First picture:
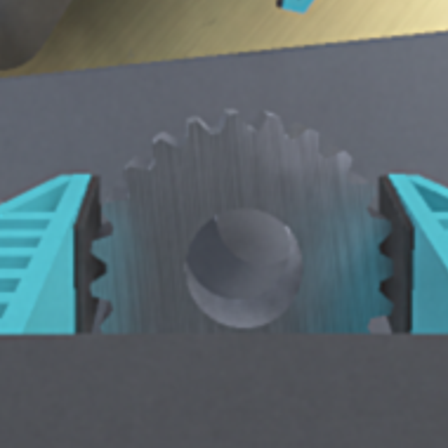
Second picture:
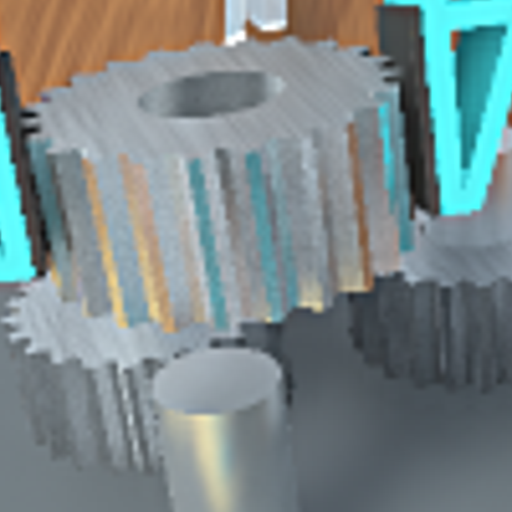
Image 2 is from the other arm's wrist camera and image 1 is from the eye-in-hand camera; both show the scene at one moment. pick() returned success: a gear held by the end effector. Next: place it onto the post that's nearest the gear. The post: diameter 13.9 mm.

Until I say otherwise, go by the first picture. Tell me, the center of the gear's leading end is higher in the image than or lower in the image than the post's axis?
lower
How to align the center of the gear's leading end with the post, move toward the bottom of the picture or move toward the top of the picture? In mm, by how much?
up, 3 mm
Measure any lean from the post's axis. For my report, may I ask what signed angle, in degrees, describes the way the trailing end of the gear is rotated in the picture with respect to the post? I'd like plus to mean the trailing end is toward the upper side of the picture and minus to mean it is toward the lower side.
-3°
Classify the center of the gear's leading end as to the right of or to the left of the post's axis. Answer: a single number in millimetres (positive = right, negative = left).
-4
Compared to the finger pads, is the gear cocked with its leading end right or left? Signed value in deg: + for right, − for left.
-2
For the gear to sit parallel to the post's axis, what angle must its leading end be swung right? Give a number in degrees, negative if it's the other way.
1
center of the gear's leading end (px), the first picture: (237, 246)
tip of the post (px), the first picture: (263, 217)
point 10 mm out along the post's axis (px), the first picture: (267, 222)
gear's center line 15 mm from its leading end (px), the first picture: (243, 265)
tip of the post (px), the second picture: (215, 379)
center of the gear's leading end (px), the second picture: (236, 250)
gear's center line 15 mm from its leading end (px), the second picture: (213, 108)
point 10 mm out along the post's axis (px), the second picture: (202, 295)
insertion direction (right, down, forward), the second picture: [0.06, 0.81, 0.58]
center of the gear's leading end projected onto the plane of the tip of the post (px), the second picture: (251, 359)
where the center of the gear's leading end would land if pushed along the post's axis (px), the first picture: (234, 238)
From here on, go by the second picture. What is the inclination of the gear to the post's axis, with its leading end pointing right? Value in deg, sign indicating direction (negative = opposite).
1
